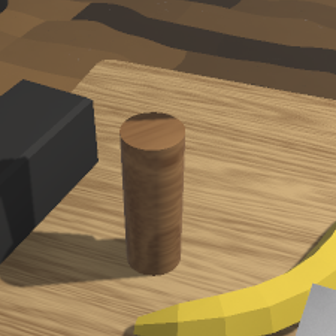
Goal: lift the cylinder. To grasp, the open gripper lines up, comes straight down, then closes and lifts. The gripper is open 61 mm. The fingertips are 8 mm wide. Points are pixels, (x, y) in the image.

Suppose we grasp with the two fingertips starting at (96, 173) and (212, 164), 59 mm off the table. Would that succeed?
Yes.
